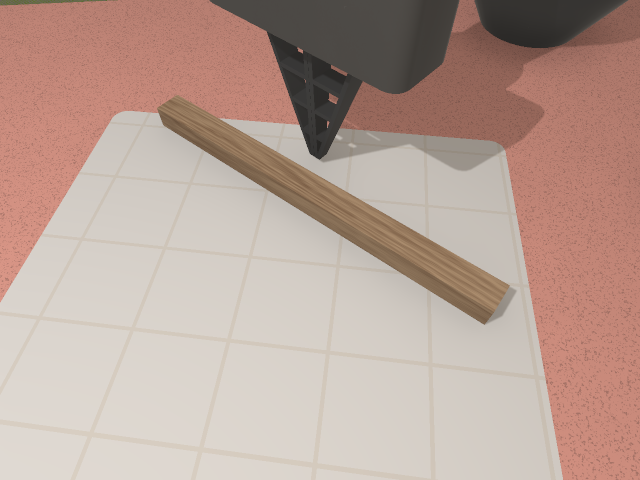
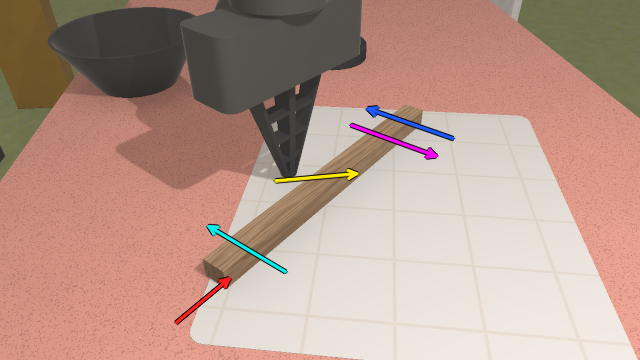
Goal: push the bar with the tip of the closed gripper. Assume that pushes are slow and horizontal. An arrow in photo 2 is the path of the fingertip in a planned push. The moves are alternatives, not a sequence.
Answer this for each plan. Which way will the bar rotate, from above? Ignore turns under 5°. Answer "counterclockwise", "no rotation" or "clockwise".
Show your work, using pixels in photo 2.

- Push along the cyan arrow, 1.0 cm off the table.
Center of mass: [334, 177]
Path: [285, 271] to [209, 226]
Looking along the push, its line passes 10.8 cm left of the center of mass.
Pushing on the left turns it clockwise.
Answer: clockwise

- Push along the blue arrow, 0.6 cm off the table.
Center of mass: [334, 177]
Path: [452, 138] to [368, 108]
Looking along the push, its line passes 12.2 cm right of the center of mass.
Pushing on the right turns it counterclockwise.
Answer: counterclockwise
